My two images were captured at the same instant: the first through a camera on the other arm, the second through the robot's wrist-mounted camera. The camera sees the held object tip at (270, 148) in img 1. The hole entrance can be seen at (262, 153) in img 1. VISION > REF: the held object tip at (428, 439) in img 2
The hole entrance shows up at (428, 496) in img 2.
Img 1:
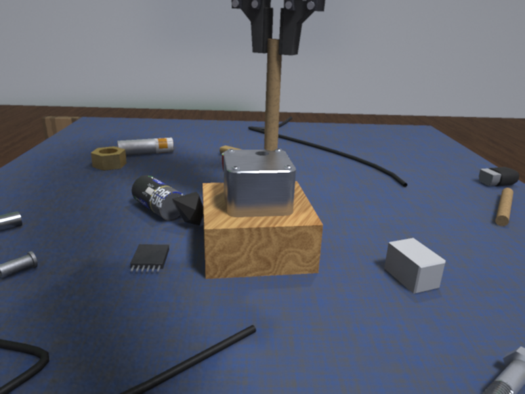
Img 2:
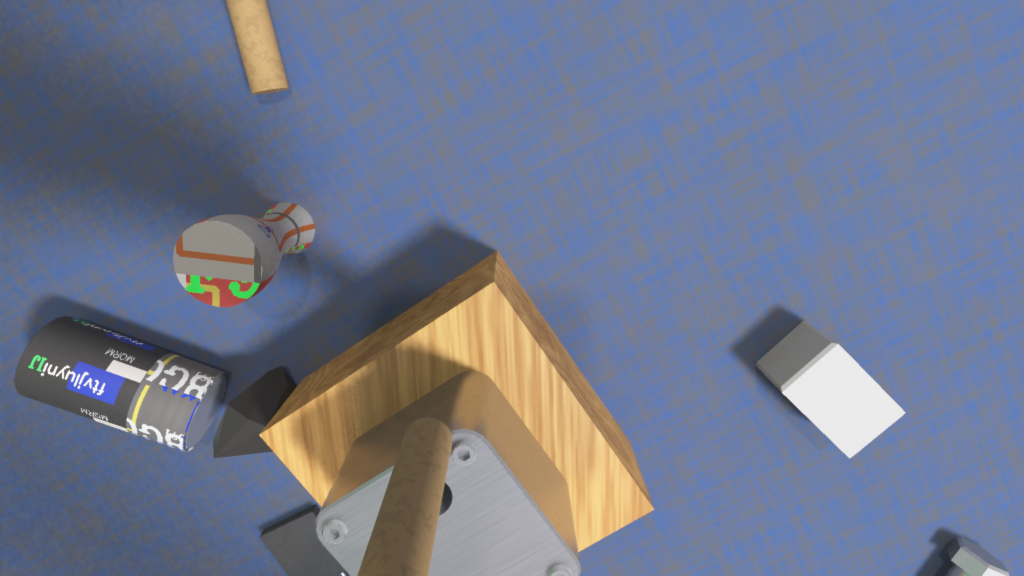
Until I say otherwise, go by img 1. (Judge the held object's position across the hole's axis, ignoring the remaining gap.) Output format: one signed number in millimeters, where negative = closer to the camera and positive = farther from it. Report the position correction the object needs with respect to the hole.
-12.8
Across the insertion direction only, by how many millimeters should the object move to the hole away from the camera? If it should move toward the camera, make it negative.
-12.8 mm
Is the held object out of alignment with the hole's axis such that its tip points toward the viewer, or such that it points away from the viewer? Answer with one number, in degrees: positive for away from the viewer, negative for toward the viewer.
0
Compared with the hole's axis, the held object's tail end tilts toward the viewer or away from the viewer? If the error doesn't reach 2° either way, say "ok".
ok
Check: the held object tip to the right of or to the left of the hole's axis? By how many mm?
right, 6.4 mm
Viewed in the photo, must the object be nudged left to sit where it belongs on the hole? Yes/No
Yes
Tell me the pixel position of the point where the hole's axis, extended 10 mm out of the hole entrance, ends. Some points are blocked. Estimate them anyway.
(262, 140)
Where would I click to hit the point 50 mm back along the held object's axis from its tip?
(273, 81)
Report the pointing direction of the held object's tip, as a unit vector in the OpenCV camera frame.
[-0.03, 0.92, 0.39]
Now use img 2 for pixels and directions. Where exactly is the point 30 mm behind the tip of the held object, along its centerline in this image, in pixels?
(405, 528)
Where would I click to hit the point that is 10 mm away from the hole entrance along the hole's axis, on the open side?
(422, 525)
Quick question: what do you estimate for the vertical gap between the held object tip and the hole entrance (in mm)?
0.1 mm
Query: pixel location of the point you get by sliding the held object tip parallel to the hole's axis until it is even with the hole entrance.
(428, 438)
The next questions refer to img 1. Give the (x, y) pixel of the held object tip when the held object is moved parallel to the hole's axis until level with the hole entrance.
(270, 148)
